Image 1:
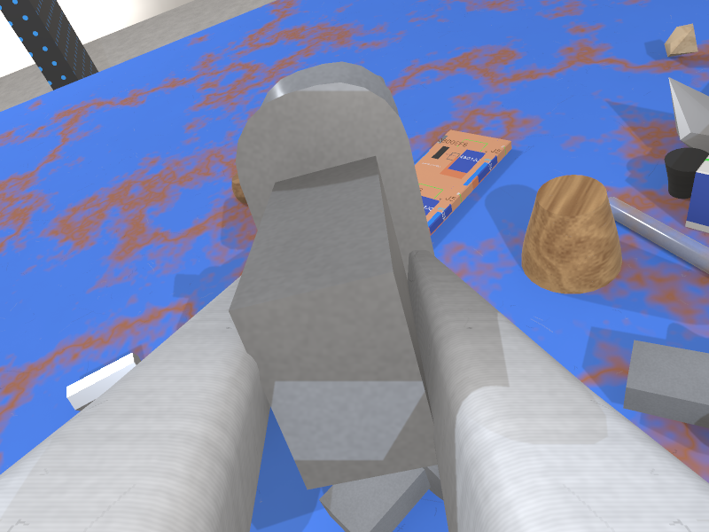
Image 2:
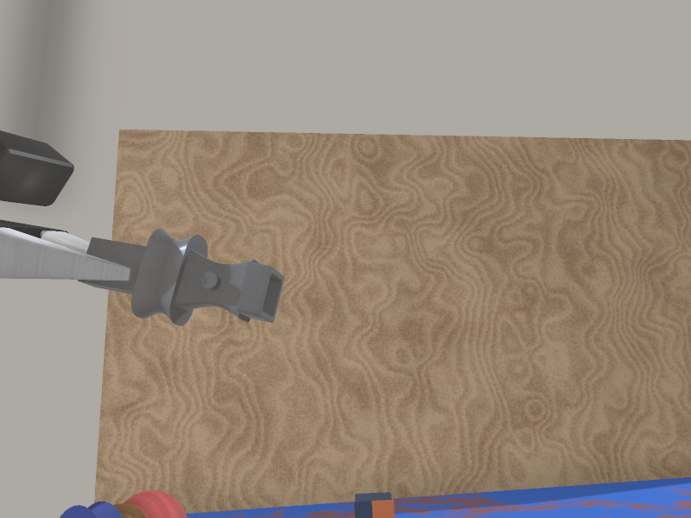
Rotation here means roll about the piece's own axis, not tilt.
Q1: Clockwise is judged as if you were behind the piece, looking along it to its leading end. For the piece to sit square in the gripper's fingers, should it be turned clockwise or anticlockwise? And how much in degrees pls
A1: clockwise, 15°
